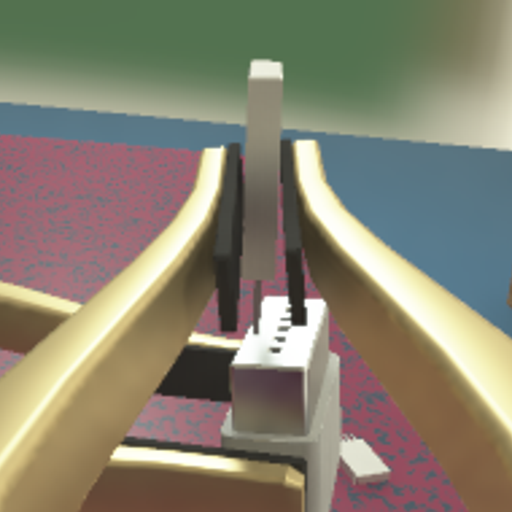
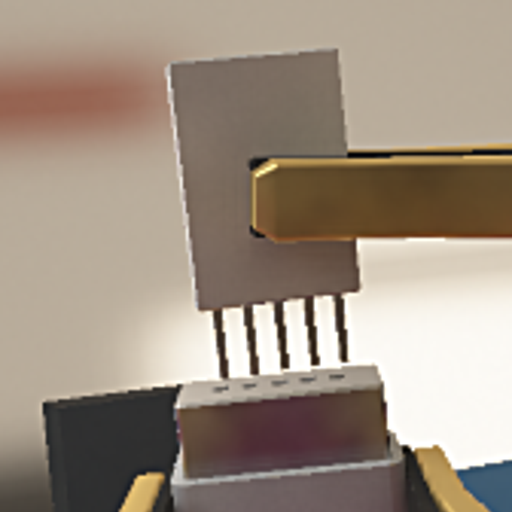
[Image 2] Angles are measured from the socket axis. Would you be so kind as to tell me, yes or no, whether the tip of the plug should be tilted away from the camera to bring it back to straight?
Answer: Yes

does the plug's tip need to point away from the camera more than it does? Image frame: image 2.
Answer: yes

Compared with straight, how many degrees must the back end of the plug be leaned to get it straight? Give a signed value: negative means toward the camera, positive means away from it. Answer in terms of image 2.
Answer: -3°

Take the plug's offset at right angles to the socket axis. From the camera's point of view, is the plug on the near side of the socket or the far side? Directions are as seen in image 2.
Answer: The near side.

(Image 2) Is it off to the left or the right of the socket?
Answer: right
